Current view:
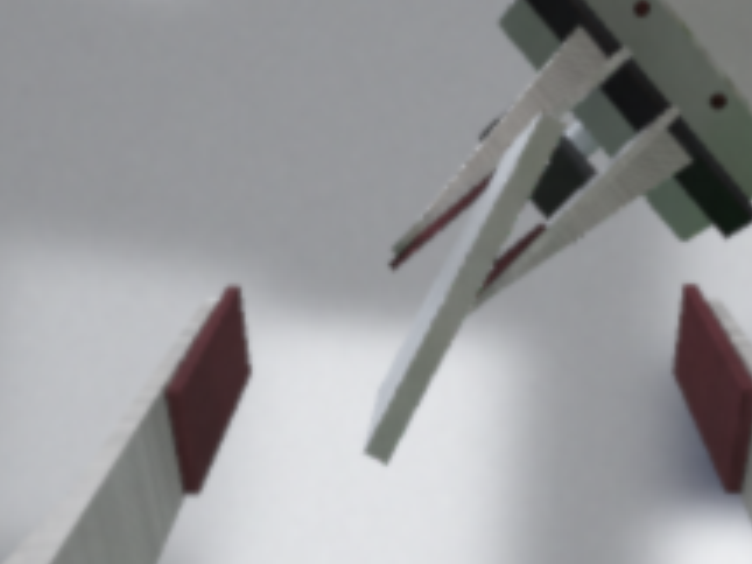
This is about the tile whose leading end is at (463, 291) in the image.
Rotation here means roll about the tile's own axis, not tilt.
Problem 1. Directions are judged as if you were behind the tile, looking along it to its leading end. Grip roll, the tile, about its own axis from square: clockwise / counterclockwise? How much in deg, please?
clockwise, 21°
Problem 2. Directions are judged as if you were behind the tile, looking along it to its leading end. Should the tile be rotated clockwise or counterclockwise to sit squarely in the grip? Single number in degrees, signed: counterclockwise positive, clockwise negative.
21
